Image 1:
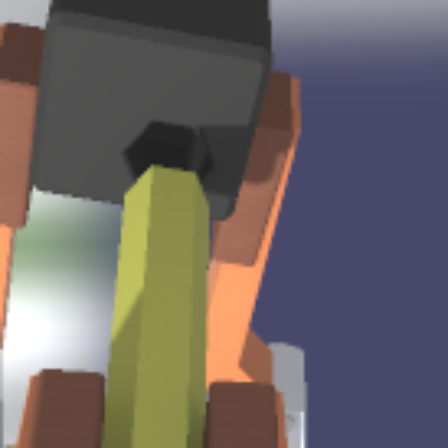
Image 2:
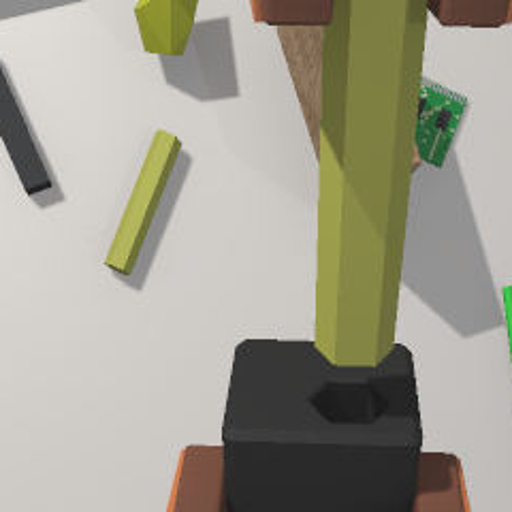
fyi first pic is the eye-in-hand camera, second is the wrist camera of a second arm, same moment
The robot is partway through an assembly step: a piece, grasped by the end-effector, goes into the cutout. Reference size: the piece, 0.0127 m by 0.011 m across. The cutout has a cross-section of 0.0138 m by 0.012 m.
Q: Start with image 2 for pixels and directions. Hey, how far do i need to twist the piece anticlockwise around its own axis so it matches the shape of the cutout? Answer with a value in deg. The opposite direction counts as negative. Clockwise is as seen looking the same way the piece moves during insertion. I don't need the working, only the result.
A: 0
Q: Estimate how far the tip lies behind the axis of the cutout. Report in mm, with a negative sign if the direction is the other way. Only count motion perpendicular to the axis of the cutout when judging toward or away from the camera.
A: 0.0
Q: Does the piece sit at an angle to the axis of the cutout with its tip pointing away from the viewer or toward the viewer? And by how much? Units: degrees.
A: 0°
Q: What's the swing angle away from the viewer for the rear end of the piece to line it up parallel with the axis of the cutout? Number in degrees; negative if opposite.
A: 0
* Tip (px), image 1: [167, 201]
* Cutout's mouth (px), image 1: [169, 161]
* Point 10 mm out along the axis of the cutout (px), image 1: [167, 199]
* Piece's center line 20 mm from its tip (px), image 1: [162, 286]
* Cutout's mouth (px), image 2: [350, 400]
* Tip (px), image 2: [354, 346]
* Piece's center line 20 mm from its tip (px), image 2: [361, 225]
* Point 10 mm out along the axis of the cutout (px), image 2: [353, 348]
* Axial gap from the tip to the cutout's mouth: 10.4 mm
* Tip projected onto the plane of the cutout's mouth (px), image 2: [350, 400]
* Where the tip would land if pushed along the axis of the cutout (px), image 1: [169, 161]
